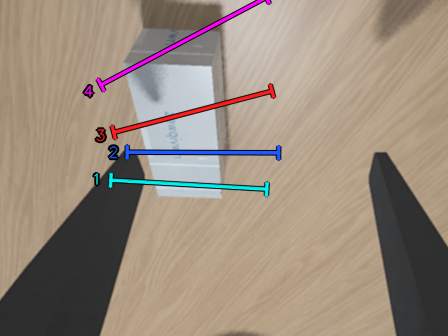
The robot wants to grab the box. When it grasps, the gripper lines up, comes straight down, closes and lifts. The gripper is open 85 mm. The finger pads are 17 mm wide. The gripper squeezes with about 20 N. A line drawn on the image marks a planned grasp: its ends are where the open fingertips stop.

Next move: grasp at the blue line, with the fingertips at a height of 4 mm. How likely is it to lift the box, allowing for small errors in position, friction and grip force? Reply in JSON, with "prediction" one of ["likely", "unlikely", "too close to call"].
{"prediction": "likely"}
